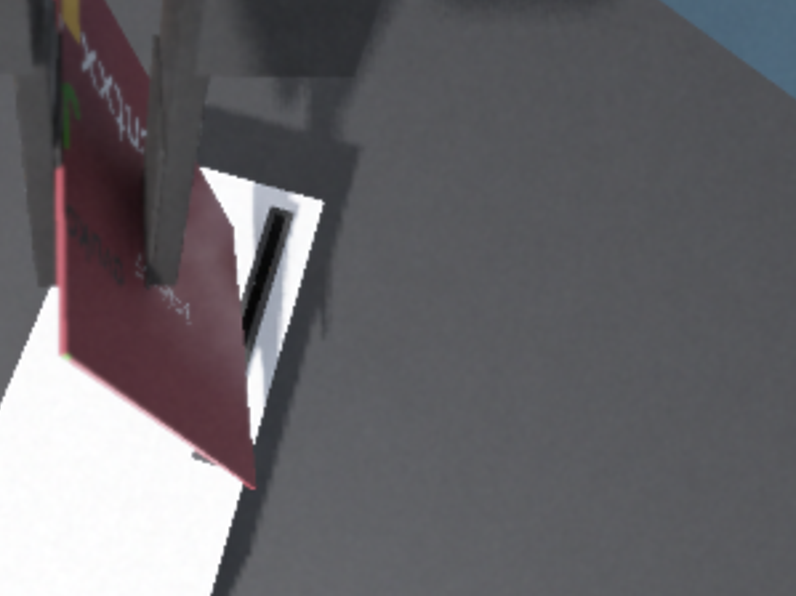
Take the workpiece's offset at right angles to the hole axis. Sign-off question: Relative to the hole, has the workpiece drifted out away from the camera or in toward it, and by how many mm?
In toward the camera, 9 mm
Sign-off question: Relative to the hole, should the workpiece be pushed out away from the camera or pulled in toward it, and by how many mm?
Out away from the camera, 9 mm
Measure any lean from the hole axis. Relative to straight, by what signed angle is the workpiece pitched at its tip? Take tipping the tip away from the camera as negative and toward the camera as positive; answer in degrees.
-13°
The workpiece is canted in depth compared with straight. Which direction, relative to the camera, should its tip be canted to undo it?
Toward the camera
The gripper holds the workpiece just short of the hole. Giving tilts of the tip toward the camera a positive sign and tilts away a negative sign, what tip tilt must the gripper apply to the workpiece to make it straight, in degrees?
+13°
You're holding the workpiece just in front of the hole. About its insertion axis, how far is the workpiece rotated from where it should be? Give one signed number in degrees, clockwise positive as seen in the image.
-20°
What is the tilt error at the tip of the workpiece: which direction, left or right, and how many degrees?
Right, 18°
